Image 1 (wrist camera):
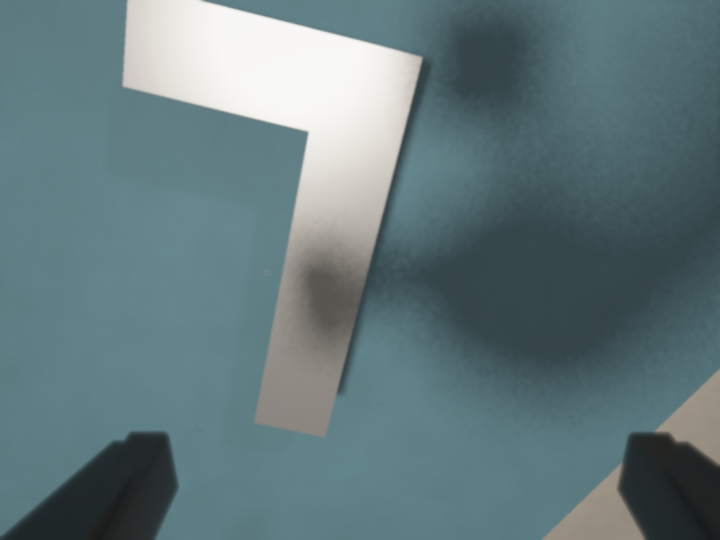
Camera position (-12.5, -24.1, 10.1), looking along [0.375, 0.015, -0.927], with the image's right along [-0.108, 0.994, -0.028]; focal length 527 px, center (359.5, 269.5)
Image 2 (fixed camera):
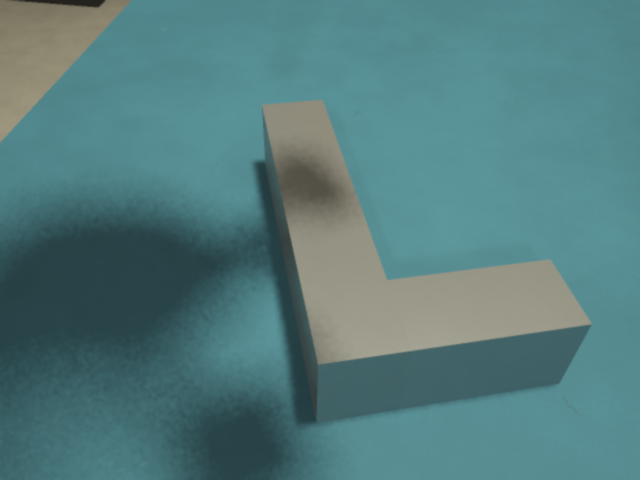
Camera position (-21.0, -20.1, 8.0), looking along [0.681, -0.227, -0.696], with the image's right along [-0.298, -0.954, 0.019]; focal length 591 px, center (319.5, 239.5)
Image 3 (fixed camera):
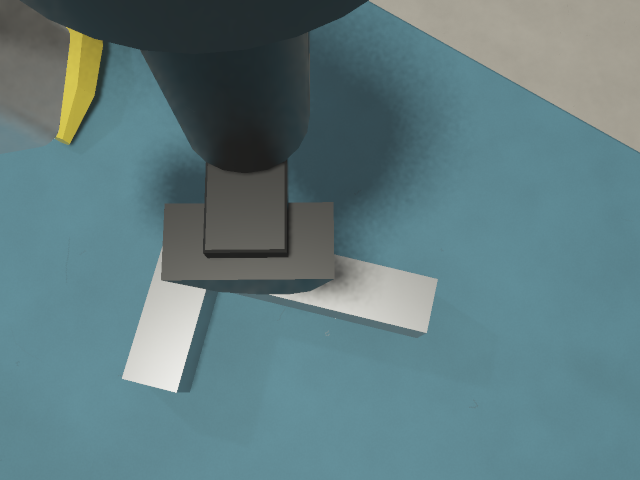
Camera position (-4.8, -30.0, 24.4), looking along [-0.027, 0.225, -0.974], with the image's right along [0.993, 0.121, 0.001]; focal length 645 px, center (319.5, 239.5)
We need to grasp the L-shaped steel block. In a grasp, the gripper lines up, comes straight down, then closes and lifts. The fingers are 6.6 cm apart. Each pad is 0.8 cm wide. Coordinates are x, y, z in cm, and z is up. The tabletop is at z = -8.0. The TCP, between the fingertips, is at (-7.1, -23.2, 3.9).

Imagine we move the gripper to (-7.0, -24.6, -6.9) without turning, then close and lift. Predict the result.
It swings in the fingers, since they grip too far from its center of mass.
